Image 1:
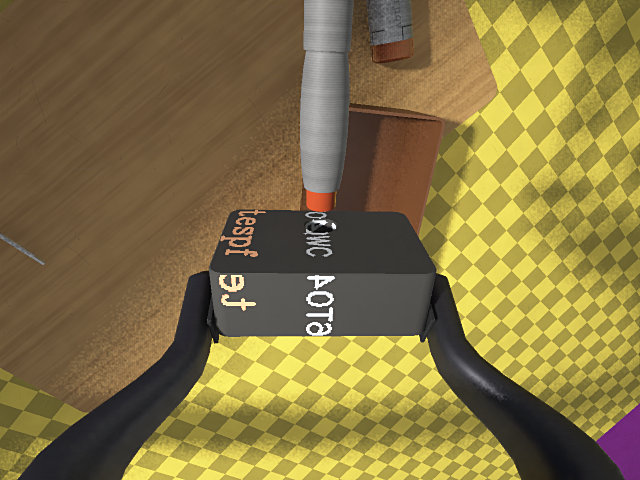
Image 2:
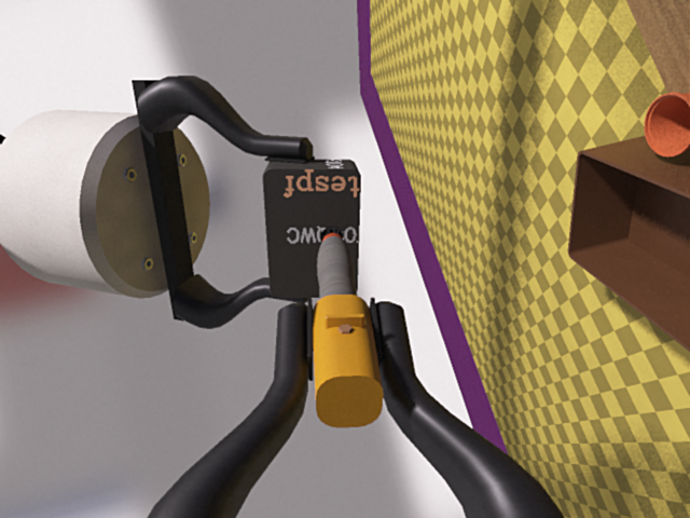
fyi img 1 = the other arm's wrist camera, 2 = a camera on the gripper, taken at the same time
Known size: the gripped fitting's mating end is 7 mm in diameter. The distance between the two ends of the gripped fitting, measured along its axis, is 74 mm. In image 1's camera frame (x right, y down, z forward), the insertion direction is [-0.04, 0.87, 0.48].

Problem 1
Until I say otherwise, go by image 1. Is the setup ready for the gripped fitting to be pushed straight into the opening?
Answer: Yes. It's lined up and straight, so guide it straight in.
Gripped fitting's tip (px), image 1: (320, 206)
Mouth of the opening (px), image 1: (320, 225)
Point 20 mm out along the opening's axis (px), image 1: (323, 143)
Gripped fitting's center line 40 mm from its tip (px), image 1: (328, 12)
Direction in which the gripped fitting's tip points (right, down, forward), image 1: [-0.04, 0.87, 0.49]
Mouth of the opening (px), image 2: (332, 237)
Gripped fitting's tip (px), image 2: (332, 242)
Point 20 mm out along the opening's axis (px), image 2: (335, 261)
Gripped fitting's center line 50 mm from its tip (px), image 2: (341, 325)
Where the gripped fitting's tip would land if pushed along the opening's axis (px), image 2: (332, 237)
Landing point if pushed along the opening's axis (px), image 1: (320, 225)
